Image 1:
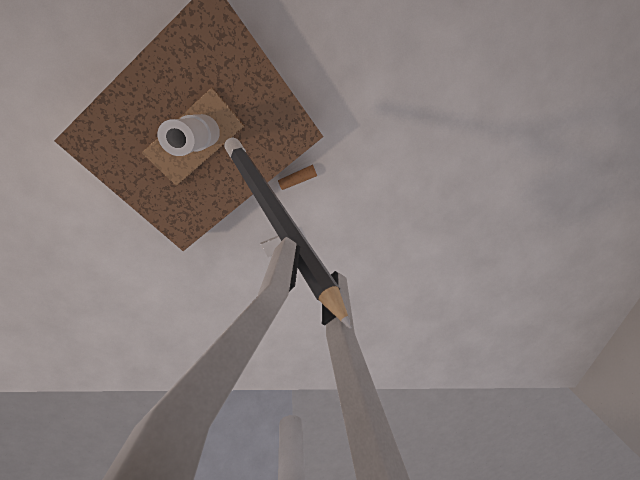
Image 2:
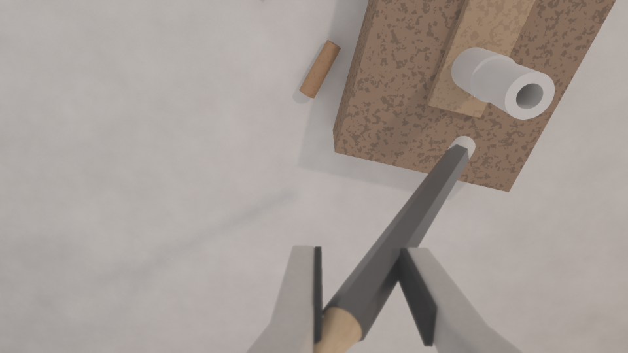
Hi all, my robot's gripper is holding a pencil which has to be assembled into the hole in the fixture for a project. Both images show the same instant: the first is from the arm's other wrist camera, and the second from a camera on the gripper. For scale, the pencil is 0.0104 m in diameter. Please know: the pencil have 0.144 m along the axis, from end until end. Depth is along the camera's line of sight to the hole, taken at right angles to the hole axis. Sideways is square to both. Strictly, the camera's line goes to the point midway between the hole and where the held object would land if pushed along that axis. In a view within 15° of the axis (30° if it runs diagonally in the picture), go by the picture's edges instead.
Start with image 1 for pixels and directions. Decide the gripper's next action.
Swing the pencil's tail end 27° toward the top of the picture and 16° further from the camera, pivoting on its leading end. Move the pencil 16.2 mm toward the top of the picture and 34.4 mm further from the camera. Then guide it straight in.
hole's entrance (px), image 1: (176, 138)
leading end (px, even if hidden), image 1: (232, 144)
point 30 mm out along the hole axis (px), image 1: (158, 143)
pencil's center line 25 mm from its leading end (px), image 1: (244, 163)
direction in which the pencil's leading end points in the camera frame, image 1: [-0.48, -0.65, 0.59]
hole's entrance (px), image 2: (529, 96)
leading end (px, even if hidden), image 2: (464, 145)
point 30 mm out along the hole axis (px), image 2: (567, 114)
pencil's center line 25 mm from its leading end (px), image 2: (452, 162)
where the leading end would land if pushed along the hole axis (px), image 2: (456, 137)
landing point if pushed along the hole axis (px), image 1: (234, 142)
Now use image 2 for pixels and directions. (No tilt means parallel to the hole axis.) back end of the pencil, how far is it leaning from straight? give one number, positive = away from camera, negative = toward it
-27°
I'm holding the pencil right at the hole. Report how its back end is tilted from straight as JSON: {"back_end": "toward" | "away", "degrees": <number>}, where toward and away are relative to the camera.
{"back_end": "toward", "degrees": 27}
